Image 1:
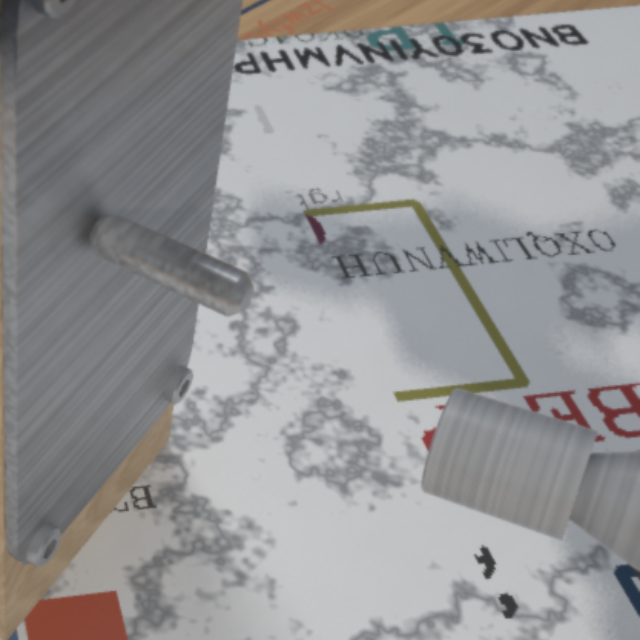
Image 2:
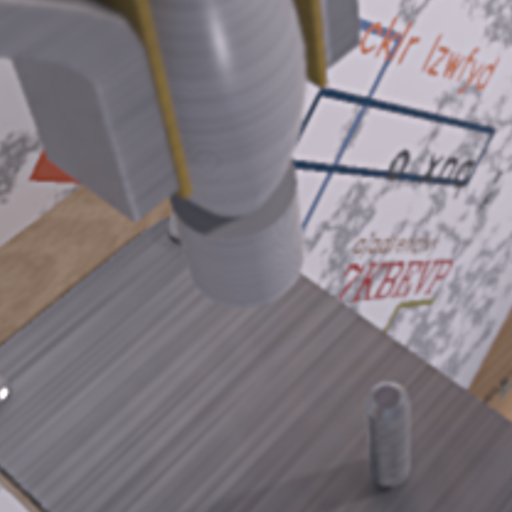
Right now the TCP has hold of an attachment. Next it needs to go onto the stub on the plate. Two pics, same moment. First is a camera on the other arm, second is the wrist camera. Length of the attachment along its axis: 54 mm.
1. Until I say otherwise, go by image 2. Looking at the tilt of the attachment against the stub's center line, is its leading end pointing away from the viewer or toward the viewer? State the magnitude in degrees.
8° away
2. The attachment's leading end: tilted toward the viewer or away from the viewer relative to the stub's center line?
away
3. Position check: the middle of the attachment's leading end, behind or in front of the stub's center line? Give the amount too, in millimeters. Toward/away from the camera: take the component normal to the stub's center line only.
6.6 mm behind
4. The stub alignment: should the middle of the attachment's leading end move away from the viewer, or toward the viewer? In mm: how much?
6.6 mm toward
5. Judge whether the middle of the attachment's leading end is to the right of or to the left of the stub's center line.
left
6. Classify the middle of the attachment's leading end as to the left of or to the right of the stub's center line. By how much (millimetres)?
15.0 mm left
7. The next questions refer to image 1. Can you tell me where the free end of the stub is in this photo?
(247, 298)
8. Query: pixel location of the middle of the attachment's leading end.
(438, 439)
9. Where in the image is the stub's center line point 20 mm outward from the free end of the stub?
(410, 373)
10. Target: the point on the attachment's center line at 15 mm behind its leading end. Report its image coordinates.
(572, 483)
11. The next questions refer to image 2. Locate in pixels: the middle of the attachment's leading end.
(246, 257)
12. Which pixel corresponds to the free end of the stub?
(387, 396)
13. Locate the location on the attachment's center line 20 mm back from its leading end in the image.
(229, 161)
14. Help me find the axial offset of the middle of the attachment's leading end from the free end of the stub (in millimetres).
24.4
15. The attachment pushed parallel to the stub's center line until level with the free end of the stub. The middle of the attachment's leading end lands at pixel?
(266, 368)
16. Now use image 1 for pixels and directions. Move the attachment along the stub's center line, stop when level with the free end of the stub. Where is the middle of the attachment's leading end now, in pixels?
(256, 352)
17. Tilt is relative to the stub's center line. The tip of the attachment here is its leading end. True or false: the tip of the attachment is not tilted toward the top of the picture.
True
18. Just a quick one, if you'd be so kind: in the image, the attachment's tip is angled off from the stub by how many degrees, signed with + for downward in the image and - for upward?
+8°
